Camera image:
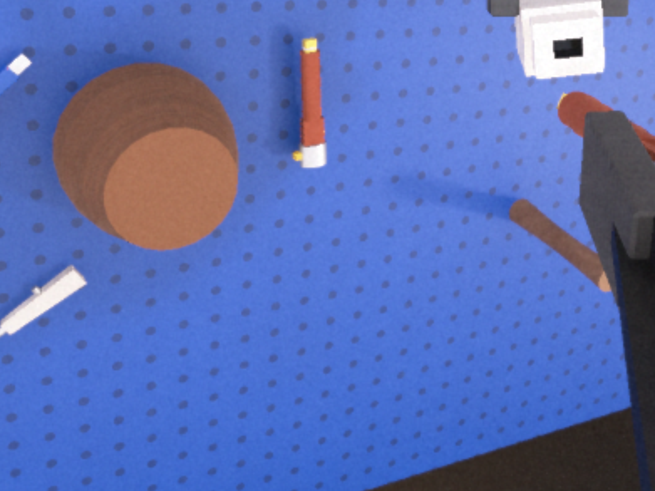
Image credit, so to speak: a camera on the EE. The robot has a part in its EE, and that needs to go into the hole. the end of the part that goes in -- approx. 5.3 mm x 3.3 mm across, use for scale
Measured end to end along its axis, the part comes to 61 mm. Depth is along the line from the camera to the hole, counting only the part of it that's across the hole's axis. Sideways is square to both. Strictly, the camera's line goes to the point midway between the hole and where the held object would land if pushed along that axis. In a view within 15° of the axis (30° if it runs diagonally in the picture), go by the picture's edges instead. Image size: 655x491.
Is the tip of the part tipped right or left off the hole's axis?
left
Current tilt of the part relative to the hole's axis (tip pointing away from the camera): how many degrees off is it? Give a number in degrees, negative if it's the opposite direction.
+3
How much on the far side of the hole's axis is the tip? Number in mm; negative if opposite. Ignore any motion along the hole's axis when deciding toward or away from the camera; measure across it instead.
+4.6
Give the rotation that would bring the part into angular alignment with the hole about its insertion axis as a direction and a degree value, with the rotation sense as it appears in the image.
anticlockwise 31 deg
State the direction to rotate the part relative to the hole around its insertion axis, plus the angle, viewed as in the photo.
counterclockwise, 31°
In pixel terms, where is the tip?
(571, 105)
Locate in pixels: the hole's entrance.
(568, 48)
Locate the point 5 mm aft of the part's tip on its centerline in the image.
(579, 111)
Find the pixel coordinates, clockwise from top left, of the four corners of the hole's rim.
(553, 41), (582, 37), (583, 55), (554, 59)
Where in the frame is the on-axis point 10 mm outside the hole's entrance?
(576, 64)
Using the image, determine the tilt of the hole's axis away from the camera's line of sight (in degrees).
20
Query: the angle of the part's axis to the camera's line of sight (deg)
23
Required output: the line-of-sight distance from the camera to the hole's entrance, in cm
19.2 cm
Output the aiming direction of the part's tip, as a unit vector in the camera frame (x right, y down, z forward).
[-0.17, -0.24, 0.96]
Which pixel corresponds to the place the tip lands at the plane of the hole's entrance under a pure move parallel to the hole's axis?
(558, 76)
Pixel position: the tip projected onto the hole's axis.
(582, 75)
